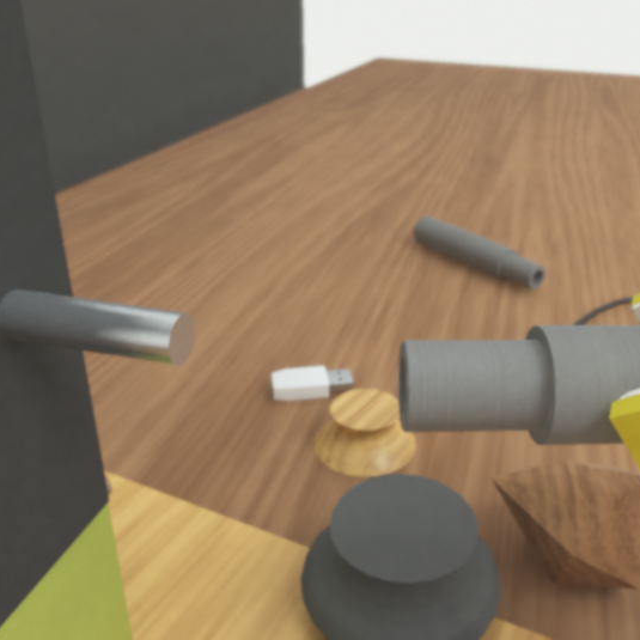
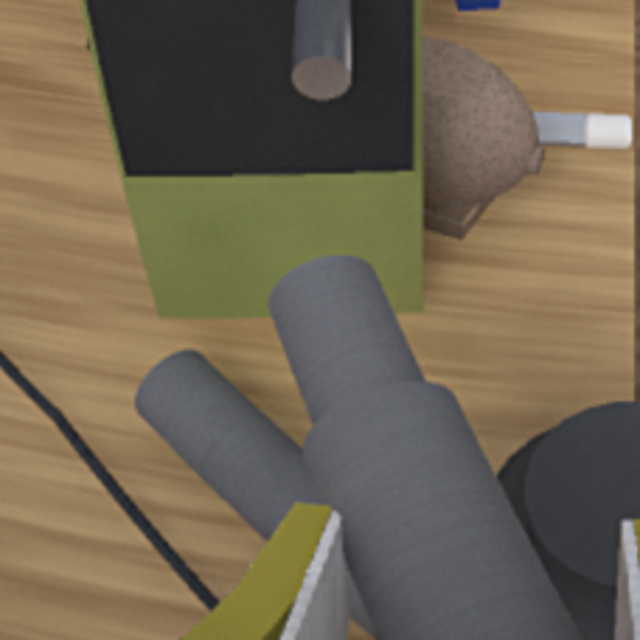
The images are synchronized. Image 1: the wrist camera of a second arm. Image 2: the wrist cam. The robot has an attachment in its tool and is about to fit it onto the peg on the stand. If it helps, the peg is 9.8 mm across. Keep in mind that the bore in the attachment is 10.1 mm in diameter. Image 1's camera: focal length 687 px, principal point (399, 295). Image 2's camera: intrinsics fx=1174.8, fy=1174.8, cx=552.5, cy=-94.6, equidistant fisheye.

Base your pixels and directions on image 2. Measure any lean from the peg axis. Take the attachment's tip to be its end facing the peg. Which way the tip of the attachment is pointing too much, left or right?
It points too much to the left.

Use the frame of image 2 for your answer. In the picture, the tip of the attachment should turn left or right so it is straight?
right

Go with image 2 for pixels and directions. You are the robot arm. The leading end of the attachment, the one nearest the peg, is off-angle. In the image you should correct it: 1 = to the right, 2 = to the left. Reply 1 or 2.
1

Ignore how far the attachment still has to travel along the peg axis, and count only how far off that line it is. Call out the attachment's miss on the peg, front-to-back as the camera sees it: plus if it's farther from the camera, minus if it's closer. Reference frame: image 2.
+2.7 mm
